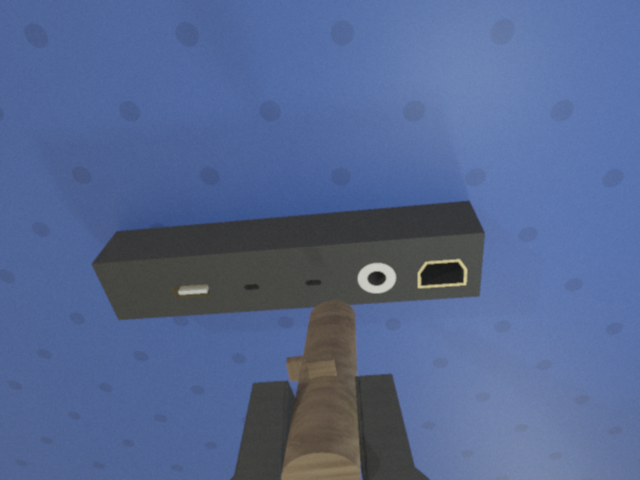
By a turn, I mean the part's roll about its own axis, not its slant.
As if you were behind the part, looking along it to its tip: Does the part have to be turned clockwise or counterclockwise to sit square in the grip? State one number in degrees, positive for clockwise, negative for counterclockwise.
4
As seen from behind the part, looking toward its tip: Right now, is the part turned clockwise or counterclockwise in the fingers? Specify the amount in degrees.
Counterclockwise, 4°
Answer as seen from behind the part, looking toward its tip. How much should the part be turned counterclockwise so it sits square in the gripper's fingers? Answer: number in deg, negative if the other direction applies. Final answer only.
-4
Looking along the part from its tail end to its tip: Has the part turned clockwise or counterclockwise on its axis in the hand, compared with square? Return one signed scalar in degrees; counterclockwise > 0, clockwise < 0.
4
